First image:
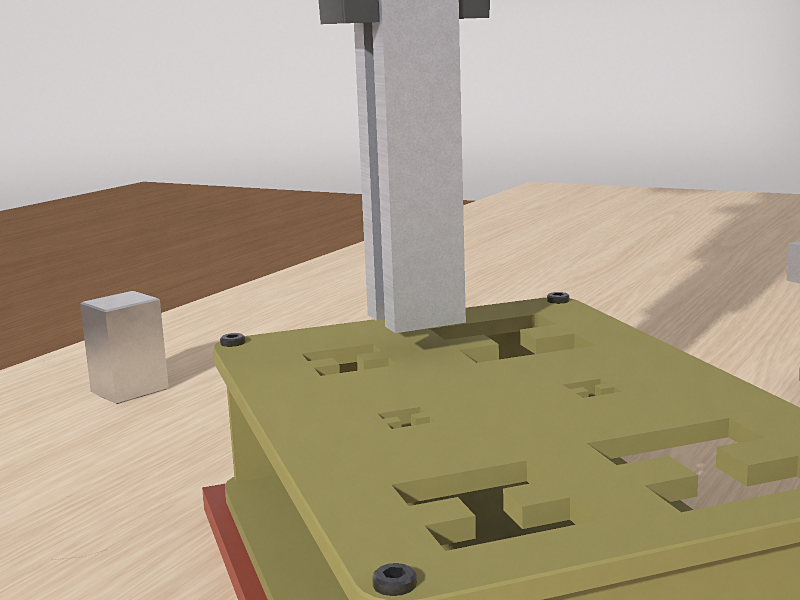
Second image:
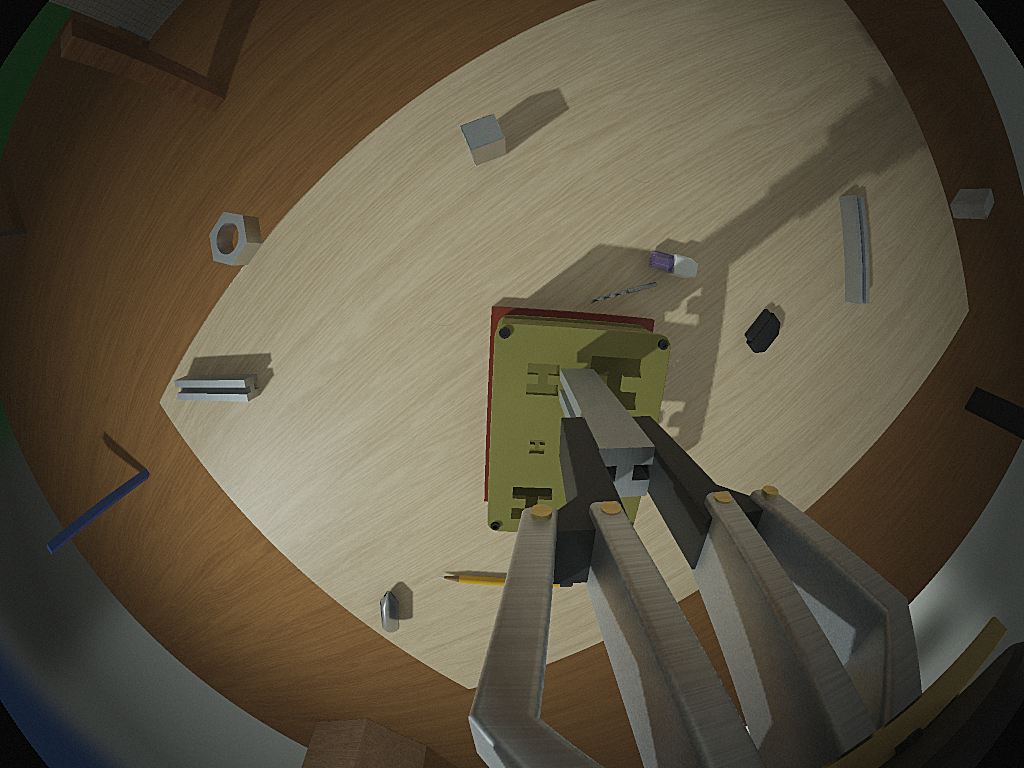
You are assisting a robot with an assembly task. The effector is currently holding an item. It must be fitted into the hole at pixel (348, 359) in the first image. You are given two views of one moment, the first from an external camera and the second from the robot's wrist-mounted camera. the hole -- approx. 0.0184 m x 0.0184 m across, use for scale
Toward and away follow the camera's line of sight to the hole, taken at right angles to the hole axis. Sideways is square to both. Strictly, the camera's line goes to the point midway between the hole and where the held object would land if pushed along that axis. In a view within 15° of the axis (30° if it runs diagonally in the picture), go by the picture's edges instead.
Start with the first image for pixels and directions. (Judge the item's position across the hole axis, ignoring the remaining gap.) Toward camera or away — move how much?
6 mm toward the camera.

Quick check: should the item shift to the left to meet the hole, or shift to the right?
It should shift to the left.

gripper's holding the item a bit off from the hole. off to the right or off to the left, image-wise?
to the right
